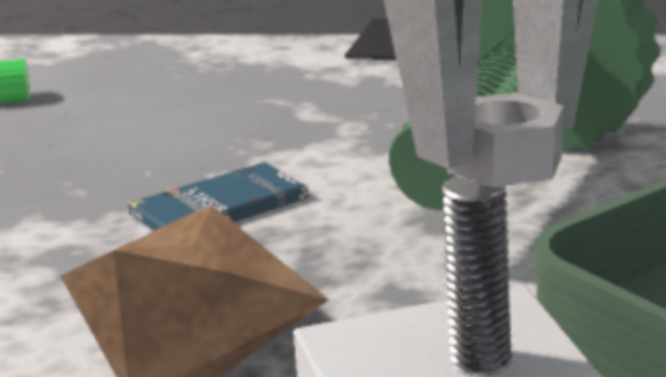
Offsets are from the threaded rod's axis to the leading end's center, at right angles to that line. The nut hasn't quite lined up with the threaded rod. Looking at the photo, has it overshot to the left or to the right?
It has overshot to the right.

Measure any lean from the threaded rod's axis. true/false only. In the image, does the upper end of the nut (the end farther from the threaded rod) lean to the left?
false

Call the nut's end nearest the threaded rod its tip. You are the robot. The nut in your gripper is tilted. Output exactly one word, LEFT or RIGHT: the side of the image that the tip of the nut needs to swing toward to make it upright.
RIGHT

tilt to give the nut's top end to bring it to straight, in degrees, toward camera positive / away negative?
+2°

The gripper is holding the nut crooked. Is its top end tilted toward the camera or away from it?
away
